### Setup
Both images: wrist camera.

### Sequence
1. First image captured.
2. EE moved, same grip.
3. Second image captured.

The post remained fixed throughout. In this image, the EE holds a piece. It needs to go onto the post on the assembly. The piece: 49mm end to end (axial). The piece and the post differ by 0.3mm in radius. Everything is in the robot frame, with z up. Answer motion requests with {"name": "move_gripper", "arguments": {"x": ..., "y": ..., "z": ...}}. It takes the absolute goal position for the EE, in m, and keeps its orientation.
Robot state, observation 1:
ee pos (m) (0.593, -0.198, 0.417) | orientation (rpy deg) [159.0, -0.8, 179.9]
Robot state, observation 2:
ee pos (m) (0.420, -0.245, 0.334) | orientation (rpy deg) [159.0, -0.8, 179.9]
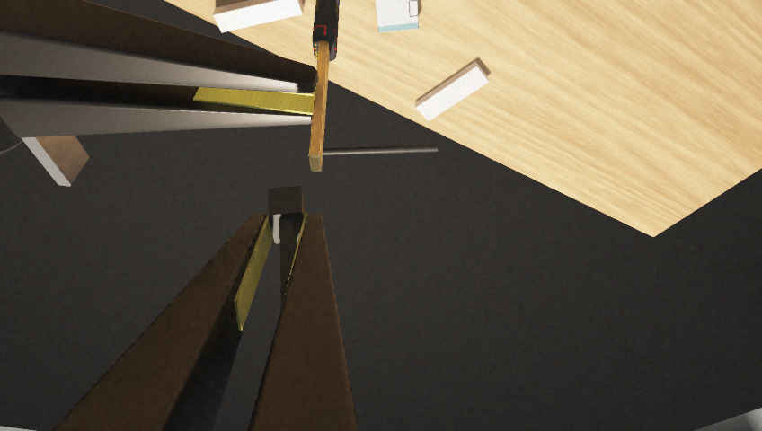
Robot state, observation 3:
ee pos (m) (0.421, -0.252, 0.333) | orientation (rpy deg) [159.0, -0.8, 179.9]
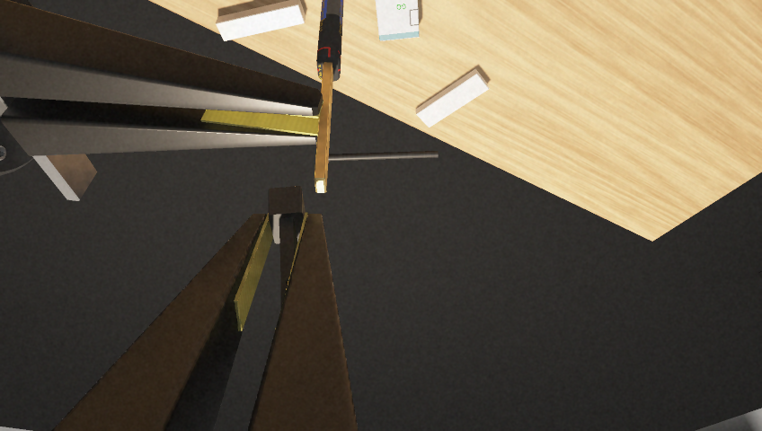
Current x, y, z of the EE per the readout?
(0.421, -0.252, 0.333)
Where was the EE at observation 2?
(0.420, -0.245, 0.334)
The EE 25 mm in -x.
{"name": "move_gripper", "arguments": {"x": 0.396, "y": -0.252, "z": 0.333}}
